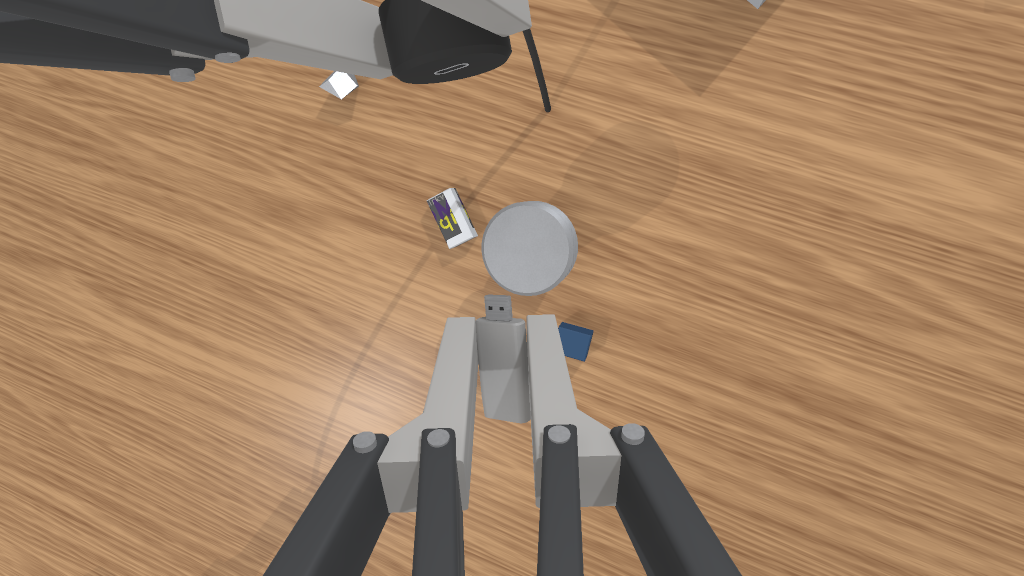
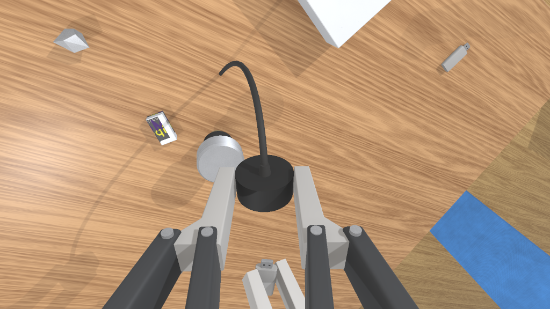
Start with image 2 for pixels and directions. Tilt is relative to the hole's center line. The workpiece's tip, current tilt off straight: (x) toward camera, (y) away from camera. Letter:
y

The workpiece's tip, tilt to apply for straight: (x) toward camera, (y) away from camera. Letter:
x

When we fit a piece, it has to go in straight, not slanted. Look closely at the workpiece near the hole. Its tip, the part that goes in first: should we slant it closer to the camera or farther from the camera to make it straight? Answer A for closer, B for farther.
A

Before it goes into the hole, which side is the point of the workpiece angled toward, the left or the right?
It's angled toward the right.

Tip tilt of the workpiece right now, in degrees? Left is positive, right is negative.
-6°

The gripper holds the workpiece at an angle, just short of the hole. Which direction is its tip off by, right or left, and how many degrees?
Right, 6 degrees
